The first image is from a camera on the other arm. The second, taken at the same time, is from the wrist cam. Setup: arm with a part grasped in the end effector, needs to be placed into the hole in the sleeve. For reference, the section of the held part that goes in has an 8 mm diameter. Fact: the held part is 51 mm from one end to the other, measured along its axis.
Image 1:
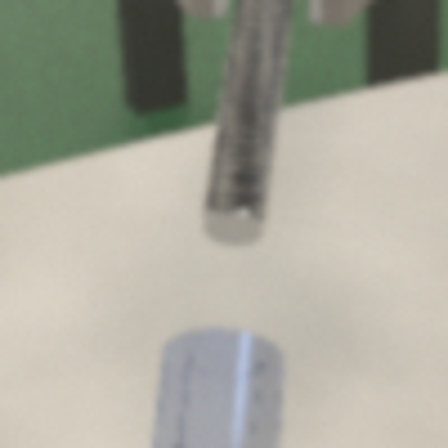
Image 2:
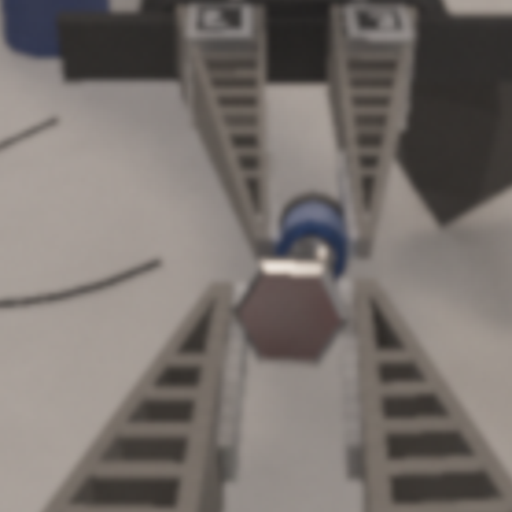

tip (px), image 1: [232, 230]
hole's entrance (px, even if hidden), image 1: [224, 357]
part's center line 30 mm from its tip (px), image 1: [258, 45]
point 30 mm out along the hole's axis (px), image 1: [243, 150]
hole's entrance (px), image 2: [311, 256]
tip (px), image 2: [311, 259]
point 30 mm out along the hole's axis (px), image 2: [309, 285]
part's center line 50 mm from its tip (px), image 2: [290, 315]
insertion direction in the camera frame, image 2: [0.00, -0.05, 1.00]
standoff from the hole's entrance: 16 mm
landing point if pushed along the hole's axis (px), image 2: [312, 245]
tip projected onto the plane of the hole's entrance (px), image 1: [221, 349]
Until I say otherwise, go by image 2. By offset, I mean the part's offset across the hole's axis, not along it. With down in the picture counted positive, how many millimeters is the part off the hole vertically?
-2 mm
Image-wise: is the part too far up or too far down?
Too far up
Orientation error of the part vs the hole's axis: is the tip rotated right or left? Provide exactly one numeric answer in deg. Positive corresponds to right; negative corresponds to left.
2
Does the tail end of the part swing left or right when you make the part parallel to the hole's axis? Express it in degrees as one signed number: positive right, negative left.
2
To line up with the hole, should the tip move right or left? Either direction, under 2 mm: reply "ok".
ok
